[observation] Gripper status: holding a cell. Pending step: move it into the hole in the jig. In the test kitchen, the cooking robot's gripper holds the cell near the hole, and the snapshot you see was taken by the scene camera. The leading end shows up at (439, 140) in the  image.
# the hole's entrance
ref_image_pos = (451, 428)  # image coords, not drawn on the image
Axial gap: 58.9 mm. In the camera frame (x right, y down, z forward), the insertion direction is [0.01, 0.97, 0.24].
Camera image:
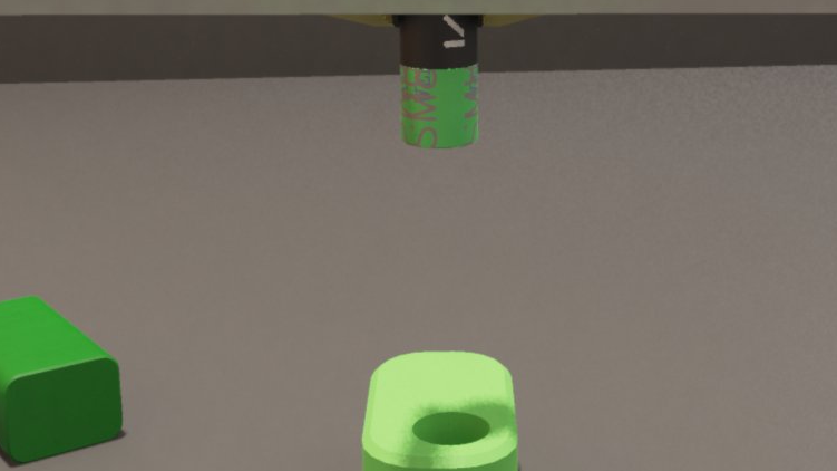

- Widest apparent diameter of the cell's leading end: 76 px
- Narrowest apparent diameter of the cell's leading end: 17 px
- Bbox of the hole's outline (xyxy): [412, 411, 490, 445]
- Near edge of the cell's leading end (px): (439, 149)
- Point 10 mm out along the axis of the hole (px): (450, 381)
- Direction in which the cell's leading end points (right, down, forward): [0.01, 0.97, 0.24]
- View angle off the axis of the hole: 65 degrees
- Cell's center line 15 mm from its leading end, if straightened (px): (438, 60)
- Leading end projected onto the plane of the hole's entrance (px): (442, 432)
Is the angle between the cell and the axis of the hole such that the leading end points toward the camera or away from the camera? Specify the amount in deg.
0 degrees
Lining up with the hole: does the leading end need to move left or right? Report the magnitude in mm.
1.8 mm right
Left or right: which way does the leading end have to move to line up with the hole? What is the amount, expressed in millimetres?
1.8 mm right
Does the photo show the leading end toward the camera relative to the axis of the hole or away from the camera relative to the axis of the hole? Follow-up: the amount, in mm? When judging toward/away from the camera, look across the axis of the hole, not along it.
1.9 mm toward
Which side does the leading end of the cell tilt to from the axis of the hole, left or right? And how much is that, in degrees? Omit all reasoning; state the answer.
0 degrees
